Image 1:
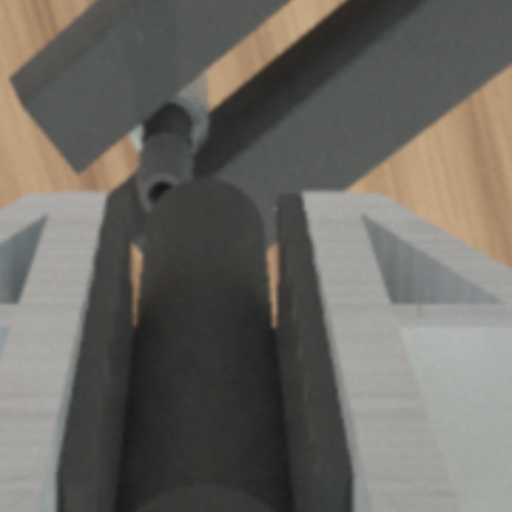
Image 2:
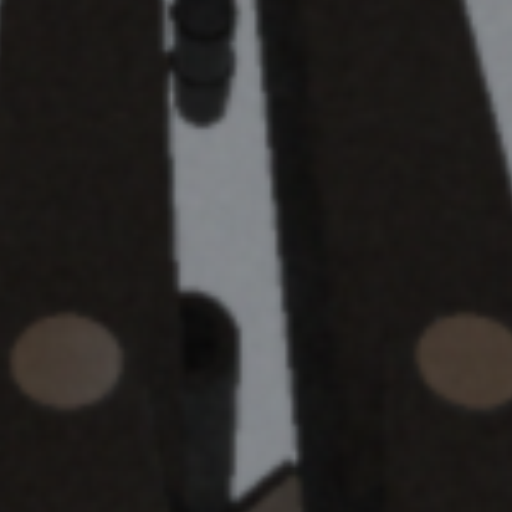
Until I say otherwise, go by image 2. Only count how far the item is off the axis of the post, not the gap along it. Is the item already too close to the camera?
Yes
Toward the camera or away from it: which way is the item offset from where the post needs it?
Toward
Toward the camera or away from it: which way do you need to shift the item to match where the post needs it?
Away
